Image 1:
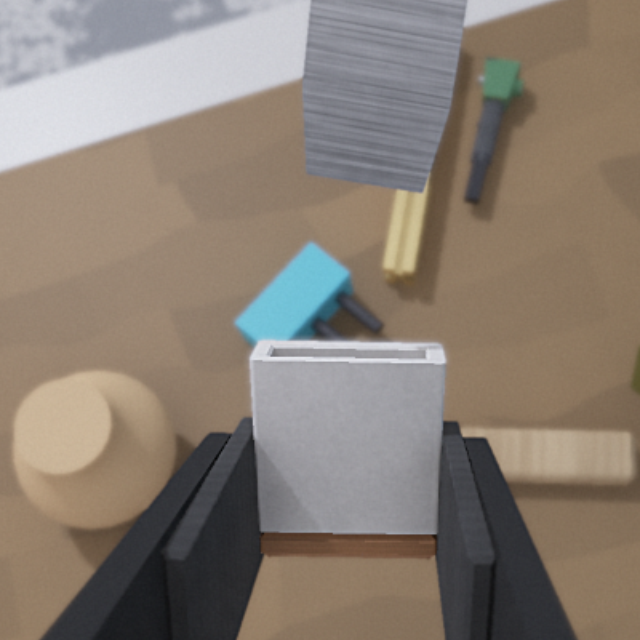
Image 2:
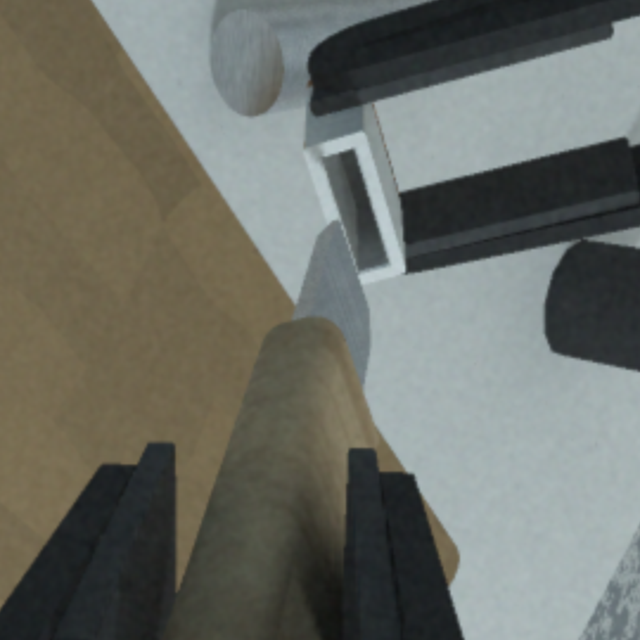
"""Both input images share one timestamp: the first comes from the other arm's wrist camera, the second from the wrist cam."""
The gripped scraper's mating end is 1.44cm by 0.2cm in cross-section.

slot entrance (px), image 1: [349, 351]
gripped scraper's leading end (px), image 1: [365, 184]
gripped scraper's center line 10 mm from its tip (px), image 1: [379, 74]
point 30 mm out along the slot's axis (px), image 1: [347, 37]
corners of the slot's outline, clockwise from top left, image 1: [274, 344], [425, 347], [427, 358], [269, 355]
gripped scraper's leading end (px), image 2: [350, 265]
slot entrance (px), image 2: [356, 212]
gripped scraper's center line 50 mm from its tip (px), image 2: [301, 476]
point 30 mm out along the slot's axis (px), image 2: [358, 332]
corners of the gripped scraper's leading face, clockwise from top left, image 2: [331, 221], [339, 218], [369, 308], [361, 310]
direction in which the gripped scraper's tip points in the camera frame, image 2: [0.10, -0.57, 0.82]
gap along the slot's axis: 17.1 mm
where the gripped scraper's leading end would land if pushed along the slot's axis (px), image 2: [350, 202]
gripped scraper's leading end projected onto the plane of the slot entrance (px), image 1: [364, 350]

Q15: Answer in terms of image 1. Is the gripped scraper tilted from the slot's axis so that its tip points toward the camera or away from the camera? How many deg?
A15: toward, 3 degrees

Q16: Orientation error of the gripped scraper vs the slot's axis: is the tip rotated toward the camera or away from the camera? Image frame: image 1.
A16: toward

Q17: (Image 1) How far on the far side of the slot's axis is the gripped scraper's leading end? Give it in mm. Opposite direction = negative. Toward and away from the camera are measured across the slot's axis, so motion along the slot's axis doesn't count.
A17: 0.3

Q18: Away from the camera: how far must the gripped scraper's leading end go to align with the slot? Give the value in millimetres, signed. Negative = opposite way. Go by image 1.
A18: -0.3

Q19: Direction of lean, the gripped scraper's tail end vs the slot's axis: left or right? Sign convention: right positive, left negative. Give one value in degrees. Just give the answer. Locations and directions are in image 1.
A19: 8

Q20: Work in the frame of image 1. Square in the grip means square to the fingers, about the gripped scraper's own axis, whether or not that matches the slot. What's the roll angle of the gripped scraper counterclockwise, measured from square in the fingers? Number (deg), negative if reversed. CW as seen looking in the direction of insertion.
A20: 20
